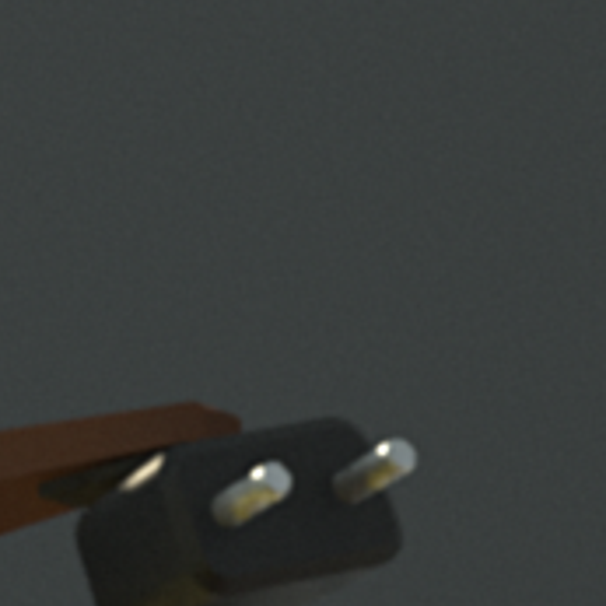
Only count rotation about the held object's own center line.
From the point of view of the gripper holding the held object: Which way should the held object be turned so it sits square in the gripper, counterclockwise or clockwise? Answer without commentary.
Counterclockwise
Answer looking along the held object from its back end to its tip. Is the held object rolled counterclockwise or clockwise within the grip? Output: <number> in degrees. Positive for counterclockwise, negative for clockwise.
-16.8
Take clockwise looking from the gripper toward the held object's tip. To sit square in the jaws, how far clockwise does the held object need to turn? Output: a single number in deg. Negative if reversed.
-16.8
